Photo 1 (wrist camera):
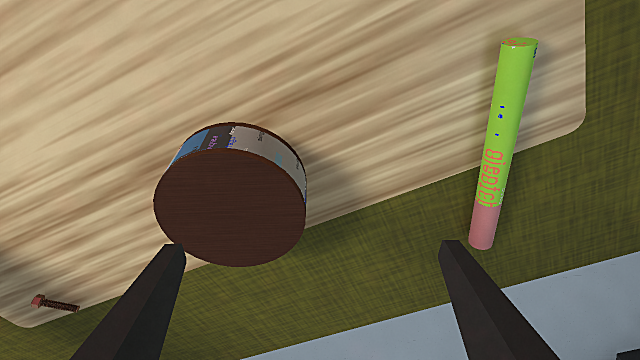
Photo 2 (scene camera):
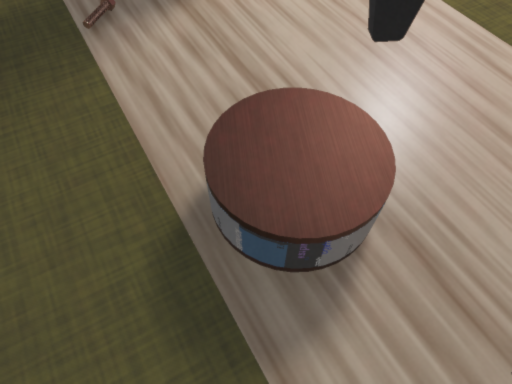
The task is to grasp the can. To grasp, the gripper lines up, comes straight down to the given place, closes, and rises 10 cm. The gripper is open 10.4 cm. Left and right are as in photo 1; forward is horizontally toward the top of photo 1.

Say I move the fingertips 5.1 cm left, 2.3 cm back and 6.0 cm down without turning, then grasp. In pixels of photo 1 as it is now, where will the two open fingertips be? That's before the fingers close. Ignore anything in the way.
[136, 203] and [315, 201]

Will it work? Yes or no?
Yes

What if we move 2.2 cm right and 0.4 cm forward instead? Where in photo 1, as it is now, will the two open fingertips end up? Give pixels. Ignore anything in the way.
[238, 243] and [496, 240]

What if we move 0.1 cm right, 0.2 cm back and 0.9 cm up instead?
[181, 273] and [449, 269]
